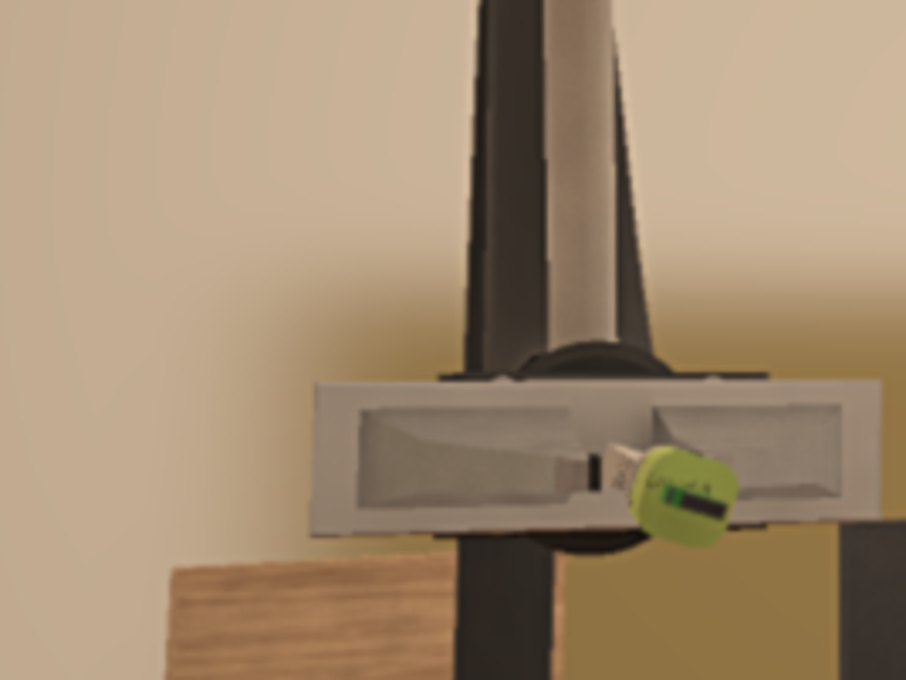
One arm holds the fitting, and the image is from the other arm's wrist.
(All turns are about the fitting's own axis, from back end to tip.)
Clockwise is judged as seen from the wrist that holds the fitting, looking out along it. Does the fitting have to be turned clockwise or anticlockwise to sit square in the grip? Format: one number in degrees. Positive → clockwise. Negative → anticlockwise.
18
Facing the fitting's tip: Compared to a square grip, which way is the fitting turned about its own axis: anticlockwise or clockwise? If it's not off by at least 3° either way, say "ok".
clockwise
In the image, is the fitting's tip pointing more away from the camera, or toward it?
toward
